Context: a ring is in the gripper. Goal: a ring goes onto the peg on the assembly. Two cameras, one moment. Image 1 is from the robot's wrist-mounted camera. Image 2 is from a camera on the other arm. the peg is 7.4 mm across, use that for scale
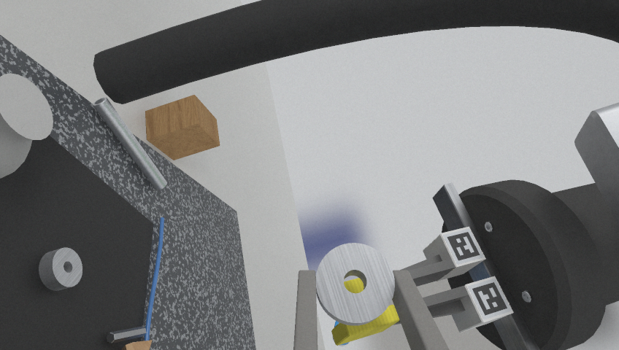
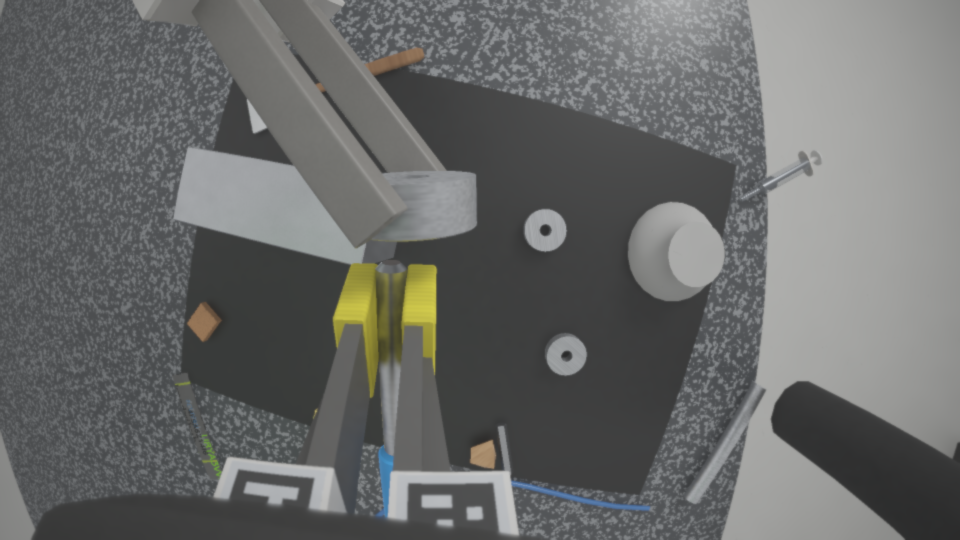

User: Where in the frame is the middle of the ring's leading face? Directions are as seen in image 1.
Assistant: [352, 286]
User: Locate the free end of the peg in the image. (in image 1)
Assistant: [352, 304]
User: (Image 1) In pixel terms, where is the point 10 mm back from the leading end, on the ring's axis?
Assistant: [354, 282]
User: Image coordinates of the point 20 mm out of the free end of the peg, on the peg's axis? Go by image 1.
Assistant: [355, 293]
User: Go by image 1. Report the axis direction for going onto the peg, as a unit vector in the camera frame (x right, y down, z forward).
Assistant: [0.02, 0.47, 0.88]
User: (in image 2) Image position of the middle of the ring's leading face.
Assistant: [412, 226]
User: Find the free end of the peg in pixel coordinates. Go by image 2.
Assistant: [391, 262]
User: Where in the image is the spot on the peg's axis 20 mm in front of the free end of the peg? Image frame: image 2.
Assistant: [391, 177]
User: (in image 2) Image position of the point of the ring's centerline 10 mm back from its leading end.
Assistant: [410, 182]
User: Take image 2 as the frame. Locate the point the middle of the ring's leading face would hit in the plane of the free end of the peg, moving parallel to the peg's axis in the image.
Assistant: [412, 264]
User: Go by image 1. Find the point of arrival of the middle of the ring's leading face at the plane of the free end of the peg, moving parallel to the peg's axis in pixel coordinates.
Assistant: [351, 291]
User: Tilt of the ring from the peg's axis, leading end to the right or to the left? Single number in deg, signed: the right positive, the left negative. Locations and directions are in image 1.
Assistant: 0
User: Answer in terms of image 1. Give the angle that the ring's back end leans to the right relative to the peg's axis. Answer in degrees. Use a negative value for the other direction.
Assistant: 0
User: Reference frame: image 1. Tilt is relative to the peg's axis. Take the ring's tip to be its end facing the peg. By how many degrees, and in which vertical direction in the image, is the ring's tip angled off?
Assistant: 4° up
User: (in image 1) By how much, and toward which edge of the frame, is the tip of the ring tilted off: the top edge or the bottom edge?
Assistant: 4° toward the top edge
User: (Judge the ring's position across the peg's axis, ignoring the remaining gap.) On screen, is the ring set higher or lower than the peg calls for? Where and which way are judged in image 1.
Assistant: higher
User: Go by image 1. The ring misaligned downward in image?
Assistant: No
